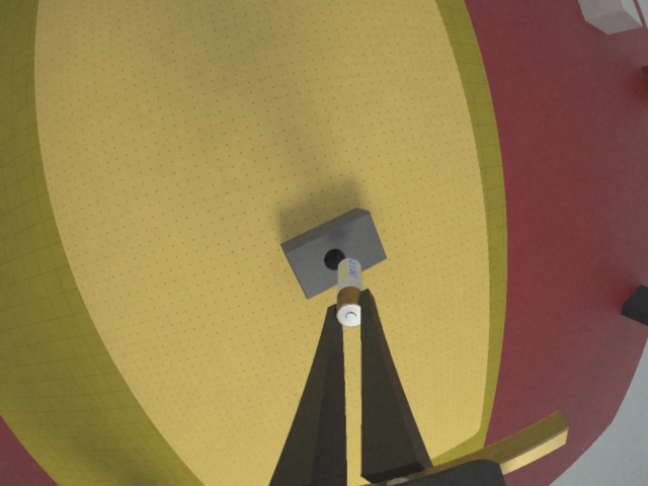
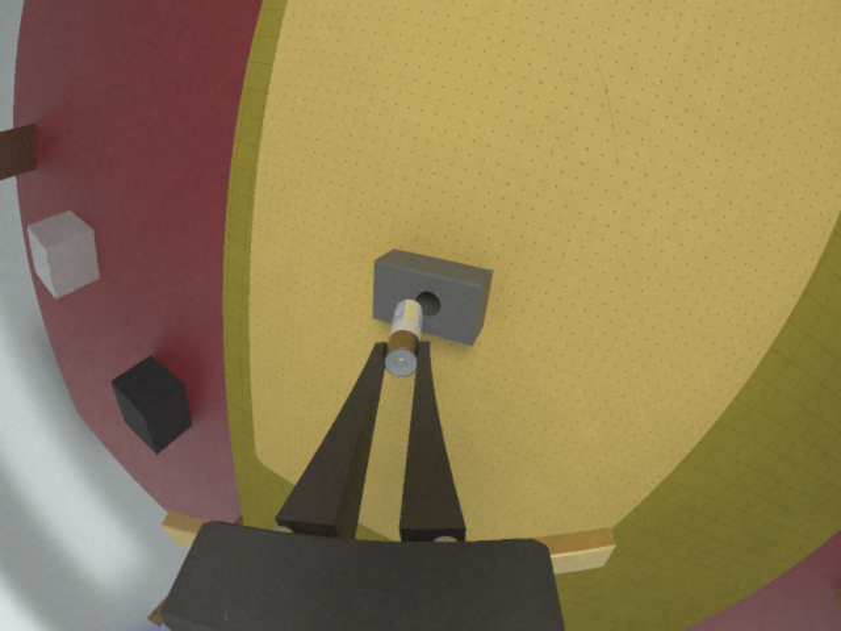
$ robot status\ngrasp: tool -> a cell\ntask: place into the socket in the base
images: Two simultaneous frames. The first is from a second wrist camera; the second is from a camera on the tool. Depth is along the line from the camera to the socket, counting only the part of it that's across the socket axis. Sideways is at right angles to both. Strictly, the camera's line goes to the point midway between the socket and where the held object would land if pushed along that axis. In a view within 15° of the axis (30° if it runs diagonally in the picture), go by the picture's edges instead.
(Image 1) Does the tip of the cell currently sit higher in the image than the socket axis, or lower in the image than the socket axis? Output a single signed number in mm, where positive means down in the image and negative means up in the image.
+0.9

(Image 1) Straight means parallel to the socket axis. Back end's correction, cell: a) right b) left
a

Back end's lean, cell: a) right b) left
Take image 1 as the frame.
b

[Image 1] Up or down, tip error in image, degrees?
Up 10.6°

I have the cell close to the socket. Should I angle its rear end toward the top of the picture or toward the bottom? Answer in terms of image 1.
Top
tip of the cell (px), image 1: (349, 268)
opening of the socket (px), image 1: (334, 259)
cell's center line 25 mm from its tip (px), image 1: (350, 288)
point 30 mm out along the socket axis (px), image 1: (348, 272)
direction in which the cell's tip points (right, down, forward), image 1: [0.06, -0.38, 0.92]
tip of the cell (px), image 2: (409, 312)
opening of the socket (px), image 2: (427, 303)
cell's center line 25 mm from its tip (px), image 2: (405, 334)
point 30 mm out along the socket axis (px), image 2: (406, 327)
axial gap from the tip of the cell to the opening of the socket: 19.0 mm
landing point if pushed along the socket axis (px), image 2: (422, 298)
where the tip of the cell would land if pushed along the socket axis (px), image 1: (340, 260)
